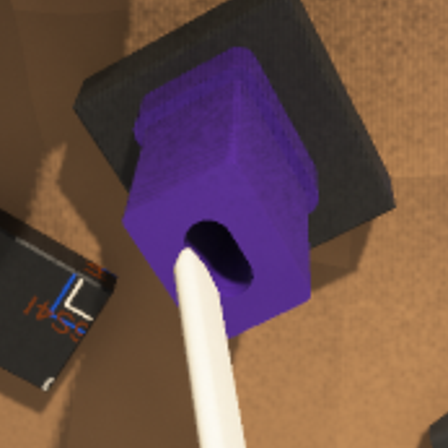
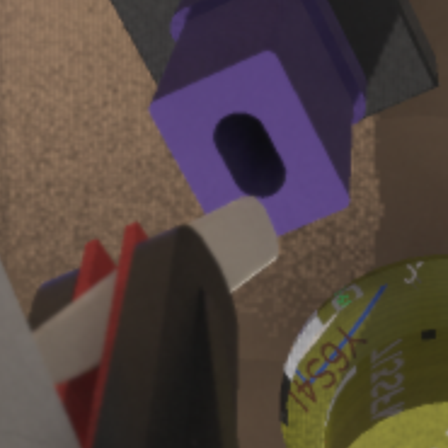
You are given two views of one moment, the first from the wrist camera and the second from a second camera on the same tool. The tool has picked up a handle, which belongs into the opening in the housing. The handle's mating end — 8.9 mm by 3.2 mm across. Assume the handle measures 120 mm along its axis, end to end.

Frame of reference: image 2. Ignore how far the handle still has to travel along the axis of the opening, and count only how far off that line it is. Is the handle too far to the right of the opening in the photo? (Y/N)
Y
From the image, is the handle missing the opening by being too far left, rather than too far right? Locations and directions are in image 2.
No
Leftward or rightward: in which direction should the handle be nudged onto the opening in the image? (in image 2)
Leftward
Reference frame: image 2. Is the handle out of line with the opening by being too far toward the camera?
No
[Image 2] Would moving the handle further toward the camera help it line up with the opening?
Yes
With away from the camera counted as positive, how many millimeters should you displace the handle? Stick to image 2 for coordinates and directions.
-4 mm
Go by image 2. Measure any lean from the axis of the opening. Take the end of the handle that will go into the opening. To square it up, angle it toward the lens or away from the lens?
Toward the lens
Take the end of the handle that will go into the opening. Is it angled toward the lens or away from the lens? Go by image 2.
Away from the lens
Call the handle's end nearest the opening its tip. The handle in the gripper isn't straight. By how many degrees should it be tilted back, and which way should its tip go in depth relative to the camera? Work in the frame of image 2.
16°, tip toward the camera
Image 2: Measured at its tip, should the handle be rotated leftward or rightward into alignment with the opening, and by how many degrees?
Leftward, 11°
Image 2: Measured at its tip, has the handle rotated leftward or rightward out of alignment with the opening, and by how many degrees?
Rightward, 11°
